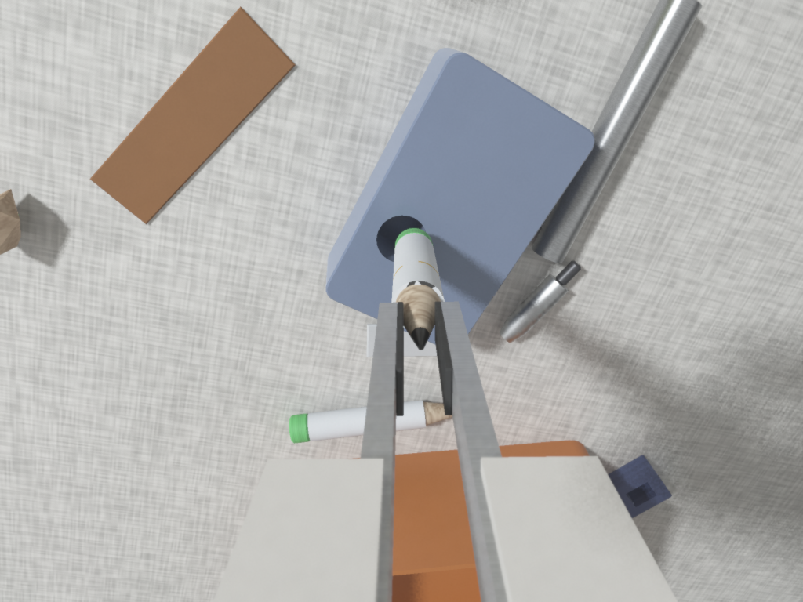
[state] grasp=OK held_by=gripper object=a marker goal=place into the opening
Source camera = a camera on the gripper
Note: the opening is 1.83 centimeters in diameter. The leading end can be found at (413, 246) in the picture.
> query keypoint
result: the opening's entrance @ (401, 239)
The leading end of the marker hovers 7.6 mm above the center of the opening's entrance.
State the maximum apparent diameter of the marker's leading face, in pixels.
32 px
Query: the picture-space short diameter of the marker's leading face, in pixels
31 px
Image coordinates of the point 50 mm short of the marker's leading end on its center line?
(417, 290)
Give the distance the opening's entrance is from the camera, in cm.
20.6 cm
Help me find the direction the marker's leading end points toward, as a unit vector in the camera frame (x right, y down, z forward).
[0.00, -0.33, 0.94]
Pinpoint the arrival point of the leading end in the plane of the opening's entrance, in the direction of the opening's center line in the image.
(411, 238)
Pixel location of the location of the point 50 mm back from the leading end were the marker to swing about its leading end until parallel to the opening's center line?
(434, 313)
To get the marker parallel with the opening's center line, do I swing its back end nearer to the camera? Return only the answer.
No
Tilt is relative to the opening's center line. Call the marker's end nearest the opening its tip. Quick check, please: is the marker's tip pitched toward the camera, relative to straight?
No
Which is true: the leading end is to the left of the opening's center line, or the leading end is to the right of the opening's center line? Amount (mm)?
Right, 3.5 mm
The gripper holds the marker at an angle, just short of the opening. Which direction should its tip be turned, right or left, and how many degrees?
Left, 3 degrees
